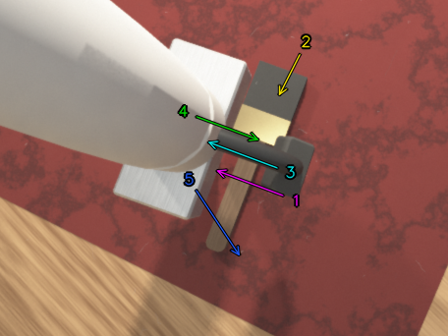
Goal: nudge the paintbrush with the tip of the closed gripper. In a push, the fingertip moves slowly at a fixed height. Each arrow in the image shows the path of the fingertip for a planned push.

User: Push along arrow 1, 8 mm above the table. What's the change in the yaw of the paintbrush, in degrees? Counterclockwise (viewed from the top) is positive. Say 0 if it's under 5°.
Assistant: -23
